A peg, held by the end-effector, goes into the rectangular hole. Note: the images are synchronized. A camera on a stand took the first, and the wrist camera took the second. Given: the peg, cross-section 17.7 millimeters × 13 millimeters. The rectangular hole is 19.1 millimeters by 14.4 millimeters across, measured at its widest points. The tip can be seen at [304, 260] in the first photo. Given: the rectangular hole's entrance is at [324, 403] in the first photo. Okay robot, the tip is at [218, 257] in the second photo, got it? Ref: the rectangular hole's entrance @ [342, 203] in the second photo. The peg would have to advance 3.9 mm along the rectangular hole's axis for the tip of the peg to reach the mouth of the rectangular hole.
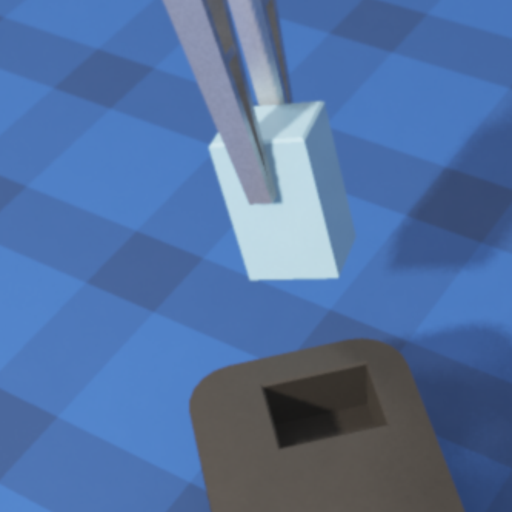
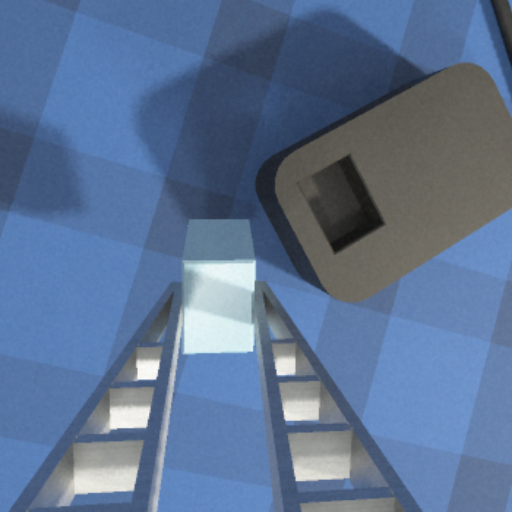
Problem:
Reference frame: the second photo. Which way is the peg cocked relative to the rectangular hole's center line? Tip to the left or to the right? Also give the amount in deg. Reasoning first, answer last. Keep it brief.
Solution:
Tip at [218, 257]
20 mm back along its center line: [218, 289]
If it were straight, that would be at [231, 268]
The difference has a component of 12.8 px to the left
At about 5.13 px/mm, that's 12.8 / 5.13 = 2.5 mm
Its tail end leans asin(2.5 / 20) = 7° that way, so its tip points to the right
So: right, 7°
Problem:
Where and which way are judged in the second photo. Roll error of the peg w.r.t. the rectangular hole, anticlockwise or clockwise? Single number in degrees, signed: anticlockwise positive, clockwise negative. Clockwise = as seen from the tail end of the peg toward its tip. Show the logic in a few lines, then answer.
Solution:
Across its tip, its midline runs from [191, 257] to [245, 257]
Matched to the rectangular hole, that would run from [194, 269] to [242, 245]
So it's rolled about 28° clockwise
So: -28
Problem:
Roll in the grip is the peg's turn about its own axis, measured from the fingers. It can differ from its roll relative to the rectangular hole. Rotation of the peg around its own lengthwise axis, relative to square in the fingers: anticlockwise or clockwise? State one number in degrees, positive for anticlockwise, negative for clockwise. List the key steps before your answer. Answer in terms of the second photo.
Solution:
Across its tip, its midline runs from [191, 257] to [245, 257]
Square in the fingers, that would run from [191, 257] to [245, 257]
So it's rolled about 0°
So: 0
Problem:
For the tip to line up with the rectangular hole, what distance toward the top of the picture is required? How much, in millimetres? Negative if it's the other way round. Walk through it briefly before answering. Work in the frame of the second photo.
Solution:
Tip at [218, 257], rectangular hole at [342, 203]
Gap along the axis ≈ 3.9 mm
Pushed straight in, it lands at [216, 255]
Its miss has a component of 49.7 px toward the bottom of the picture
Scale that way ≈ 4.26 px/mm
Offset = 49.7 / 4.26 = 11.7 mm
So: 11.7
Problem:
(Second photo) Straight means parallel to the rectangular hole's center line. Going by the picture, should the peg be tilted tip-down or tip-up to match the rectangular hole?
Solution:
tip-down
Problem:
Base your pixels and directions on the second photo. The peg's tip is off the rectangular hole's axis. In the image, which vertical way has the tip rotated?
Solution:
Up
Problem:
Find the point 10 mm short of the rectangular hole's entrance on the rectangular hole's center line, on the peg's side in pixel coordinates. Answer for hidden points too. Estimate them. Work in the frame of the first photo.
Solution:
[321, 366]
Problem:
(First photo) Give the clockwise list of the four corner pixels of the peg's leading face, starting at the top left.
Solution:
[272, 243], [353, 240], [337, 278], [254, 280]
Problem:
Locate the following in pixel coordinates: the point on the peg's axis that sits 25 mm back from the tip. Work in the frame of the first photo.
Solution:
[272, 144]
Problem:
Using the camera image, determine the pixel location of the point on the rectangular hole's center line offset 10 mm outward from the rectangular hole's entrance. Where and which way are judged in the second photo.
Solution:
[355, 204]
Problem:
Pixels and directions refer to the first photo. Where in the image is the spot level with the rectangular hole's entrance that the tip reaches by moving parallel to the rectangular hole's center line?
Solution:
[305, 275]
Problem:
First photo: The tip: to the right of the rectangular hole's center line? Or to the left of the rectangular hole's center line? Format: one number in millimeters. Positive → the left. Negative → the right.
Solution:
1.6
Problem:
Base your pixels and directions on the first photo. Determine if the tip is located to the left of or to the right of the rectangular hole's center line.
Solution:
left
